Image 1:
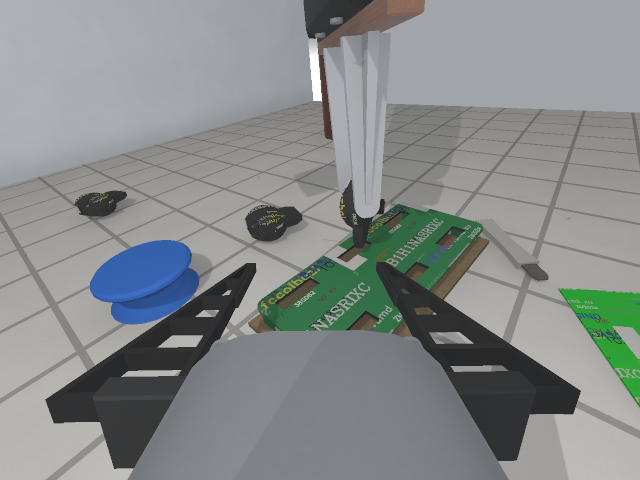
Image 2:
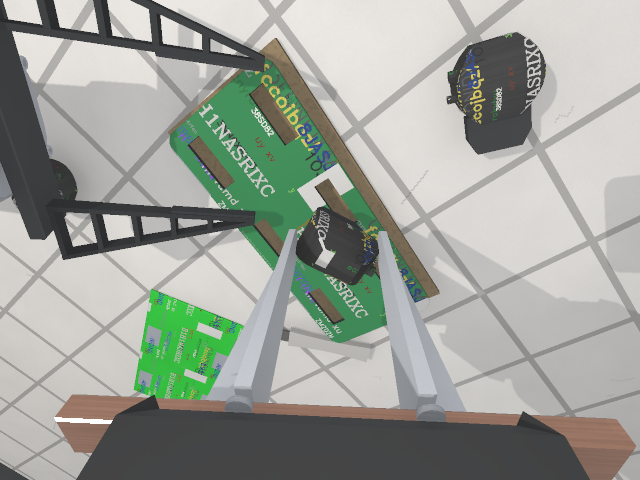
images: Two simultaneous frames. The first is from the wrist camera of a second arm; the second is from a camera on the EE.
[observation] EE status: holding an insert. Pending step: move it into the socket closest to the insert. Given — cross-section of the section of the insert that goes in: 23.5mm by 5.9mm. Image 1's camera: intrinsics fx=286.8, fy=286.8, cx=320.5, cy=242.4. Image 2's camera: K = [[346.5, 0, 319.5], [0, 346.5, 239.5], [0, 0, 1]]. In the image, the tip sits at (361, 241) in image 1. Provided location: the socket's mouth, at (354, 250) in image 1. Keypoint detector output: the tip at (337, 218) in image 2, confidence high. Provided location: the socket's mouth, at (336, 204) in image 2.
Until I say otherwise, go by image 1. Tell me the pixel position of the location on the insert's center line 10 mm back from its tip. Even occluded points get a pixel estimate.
(361, 227)

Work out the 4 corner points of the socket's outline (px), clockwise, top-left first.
(336, 257), (362, 238), (372, 243), (346, 262)

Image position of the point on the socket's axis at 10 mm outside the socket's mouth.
(354, 236)

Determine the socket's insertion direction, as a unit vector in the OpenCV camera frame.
[0.08, 0.82, 0.56]

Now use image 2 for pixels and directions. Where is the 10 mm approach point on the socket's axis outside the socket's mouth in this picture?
(334, 212)

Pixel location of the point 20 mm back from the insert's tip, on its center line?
(337, 238)

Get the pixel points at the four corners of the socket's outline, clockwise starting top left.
(314, 186), (328, 178), (358, 221), (344, 229)

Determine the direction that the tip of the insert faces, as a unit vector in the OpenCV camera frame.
[0.05, -0.48, 0.87]

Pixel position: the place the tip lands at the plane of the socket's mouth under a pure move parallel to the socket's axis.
(338, 214)

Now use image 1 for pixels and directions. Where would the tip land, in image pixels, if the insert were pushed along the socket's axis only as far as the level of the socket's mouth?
(361, 247)

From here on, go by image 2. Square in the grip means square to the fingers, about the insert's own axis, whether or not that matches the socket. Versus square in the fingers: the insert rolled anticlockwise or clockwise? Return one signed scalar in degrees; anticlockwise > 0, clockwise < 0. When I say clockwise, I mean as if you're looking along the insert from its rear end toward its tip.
-28

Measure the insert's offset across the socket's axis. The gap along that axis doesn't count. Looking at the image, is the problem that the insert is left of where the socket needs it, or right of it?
It's right of it.

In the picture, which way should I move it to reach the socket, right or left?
left

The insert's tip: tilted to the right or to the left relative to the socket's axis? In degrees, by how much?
5 deg left

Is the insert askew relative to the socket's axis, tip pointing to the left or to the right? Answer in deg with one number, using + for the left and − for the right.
5

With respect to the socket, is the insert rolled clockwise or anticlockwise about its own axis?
Anticlockwise

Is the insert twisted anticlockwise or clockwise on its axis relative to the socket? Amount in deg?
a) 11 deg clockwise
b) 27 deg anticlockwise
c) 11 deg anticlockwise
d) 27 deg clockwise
b

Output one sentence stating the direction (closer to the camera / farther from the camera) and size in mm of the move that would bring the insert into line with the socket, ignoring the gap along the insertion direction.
Move it 4.6 mm closer to the camera.

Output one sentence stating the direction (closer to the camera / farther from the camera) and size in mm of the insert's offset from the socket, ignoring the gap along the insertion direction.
The insert is 4.6 mm farther from the camera.
